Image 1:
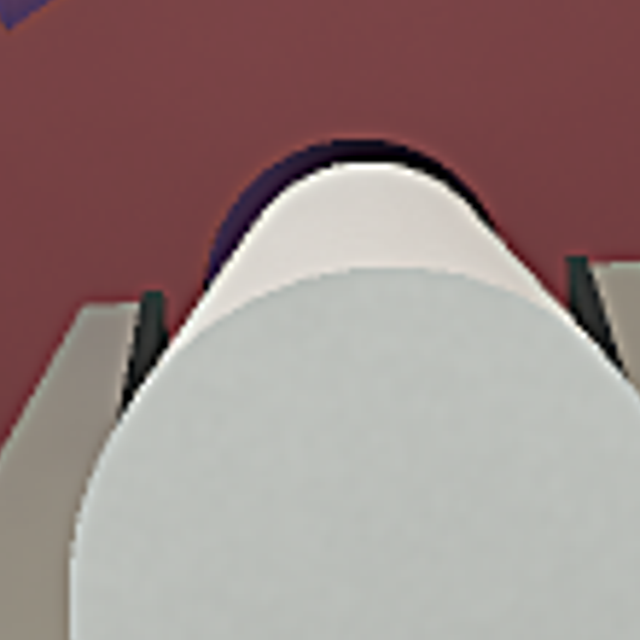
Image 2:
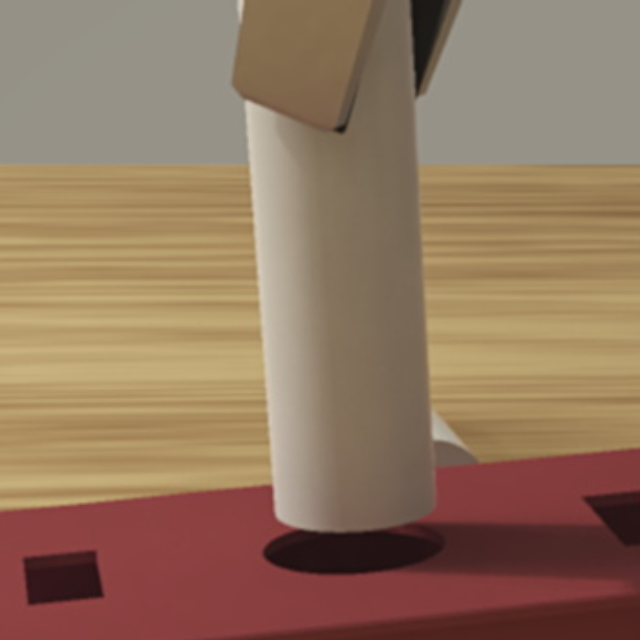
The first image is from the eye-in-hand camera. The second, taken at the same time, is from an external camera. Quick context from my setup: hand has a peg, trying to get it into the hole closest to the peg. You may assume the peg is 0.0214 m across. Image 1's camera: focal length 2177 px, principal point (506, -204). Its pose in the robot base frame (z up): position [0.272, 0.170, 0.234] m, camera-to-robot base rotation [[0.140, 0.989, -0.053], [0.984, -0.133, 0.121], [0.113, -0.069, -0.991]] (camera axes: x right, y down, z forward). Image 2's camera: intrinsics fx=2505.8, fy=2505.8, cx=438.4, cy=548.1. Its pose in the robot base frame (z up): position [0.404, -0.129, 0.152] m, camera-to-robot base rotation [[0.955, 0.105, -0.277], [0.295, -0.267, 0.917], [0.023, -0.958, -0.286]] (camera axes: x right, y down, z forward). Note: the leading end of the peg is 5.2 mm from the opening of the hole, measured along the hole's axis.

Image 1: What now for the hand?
It's lined up and straight, so push it straight in.

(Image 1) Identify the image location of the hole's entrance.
(356, 291)

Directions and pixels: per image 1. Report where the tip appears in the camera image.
(367, 300)

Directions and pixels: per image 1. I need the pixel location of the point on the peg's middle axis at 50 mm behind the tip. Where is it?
(373, 389)

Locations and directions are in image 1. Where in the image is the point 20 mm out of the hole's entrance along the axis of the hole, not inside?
(357, 318)

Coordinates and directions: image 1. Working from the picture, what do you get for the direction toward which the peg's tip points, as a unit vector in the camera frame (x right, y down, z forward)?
[-0.07, 0.13, 0.99]

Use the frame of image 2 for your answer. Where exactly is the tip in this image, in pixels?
(356, 507)

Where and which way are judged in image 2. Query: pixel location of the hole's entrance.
(354, 546)

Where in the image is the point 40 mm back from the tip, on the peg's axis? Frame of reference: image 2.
(337, 208)

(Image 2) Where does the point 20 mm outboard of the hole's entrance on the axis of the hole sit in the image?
(344, 400)

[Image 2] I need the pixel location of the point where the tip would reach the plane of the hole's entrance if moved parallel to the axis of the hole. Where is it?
(358, 544)

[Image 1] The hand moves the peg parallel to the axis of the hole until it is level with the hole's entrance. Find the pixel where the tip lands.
(367, 294)
